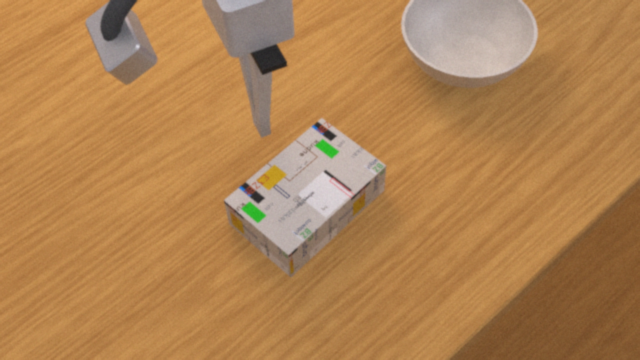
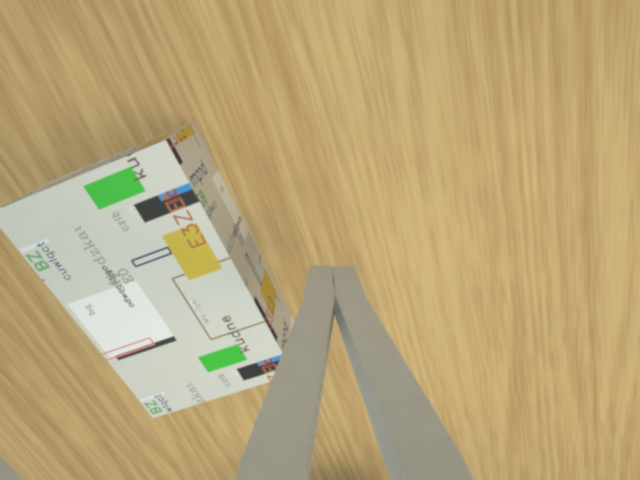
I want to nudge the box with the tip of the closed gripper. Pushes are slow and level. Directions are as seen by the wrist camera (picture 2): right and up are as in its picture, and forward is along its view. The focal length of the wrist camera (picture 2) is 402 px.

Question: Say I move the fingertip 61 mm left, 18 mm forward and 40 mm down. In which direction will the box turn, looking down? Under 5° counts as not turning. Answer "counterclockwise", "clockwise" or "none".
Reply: clockwise

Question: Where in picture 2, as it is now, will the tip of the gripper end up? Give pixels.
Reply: [198, 358]

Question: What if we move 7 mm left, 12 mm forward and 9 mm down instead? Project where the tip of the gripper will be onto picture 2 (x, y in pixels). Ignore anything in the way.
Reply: [315, 293]

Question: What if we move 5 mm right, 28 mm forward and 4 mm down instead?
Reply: [340, 277]

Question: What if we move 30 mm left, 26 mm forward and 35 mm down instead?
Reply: [268, 343]

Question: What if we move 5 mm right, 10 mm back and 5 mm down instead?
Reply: [344, 291]

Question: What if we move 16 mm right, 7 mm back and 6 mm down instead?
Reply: [371, 290]

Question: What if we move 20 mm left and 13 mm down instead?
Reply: [283, 307]

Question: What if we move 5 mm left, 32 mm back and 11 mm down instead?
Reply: [318, 315]
